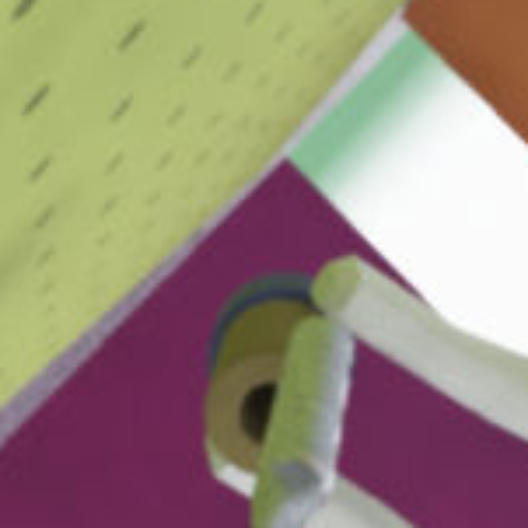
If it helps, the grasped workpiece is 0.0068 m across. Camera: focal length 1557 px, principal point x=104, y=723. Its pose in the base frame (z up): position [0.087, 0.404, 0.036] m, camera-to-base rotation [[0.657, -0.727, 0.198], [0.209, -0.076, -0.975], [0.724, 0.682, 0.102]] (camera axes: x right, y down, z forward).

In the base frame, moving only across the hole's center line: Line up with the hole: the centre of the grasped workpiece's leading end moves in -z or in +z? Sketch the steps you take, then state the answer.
Move right ≈ -4.3 mm, along [0.53, 0.28, 0.80]
Move away from the camera ≈ 9.6 mm, along [-0.58, -0.58, 0.58]
z: -4.3 × 0.8 + 9.6 × 0.58 = 2.1 mm
Answer: +z
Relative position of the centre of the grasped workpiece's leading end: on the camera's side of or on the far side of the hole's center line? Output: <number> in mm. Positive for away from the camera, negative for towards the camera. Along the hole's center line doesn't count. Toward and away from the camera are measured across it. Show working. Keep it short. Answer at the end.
Leading end at x=321, y=344, hole at x=270, y=415
Gap along the axis ≈ 3.3 mm
Pushed straight in, it lands at x=321, y=335
Its miss has a component of 85.4 px towards the camera
Scale that way ≈ 8.92 px/mm
Offset = 85.4 / 8.92 = 9.6 mm
Answer: -9.6
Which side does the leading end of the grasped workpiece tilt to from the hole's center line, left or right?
Right
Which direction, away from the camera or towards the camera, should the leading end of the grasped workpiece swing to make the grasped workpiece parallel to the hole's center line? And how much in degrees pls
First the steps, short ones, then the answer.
If it were straight, the grasped workpiece would be seen about 16° from end-on
It's seen about 21° from end-on
Its back end leans 21 - 16 = 5° away from the camera, so its leading end points towards the camera
Answer: Away, 5 deg
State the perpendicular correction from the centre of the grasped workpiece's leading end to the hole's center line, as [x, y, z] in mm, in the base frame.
[-7.8, -6.7, 2.1]
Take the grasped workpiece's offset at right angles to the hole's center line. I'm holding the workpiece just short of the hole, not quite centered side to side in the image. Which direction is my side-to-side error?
Rightward.
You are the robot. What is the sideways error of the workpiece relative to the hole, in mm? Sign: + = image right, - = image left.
+4.3 mm
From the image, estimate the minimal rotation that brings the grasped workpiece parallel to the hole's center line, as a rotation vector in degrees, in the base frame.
[-1, 0, -5]
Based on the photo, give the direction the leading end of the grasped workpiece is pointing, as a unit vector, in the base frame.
[0.69, -0.71, -0.16]
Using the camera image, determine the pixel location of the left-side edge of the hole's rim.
x=238, y=411
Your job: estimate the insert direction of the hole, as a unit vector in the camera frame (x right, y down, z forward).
[0.15, -0.49, 0.86]
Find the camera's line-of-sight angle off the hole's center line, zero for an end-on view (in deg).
19 deg
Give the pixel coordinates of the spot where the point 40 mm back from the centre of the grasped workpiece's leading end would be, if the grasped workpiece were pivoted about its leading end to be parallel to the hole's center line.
x=306, y=478
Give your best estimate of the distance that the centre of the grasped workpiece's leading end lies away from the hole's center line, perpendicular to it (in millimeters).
10.5 mm
